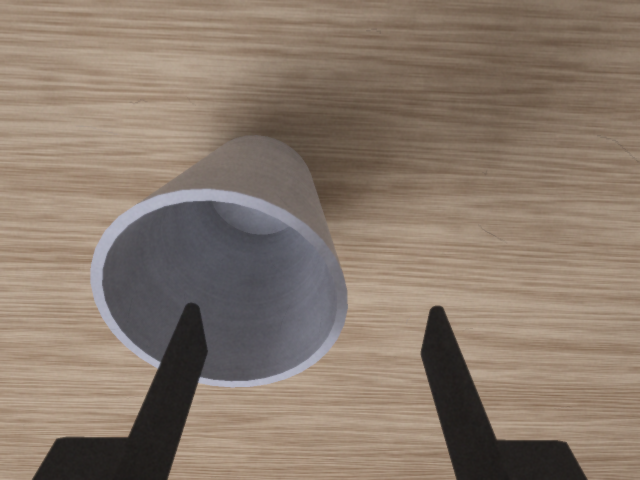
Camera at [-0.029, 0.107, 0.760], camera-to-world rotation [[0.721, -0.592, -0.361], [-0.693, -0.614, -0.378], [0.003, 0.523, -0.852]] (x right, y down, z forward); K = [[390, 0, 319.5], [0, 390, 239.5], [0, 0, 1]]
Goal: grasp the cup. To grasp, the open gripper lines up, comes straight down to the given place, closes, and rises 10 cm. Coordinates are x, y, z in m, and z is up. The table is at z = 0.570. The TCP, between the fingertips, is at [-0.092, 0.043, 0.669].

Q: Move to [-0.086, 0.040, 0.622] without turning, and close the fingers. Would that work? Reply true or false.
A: true
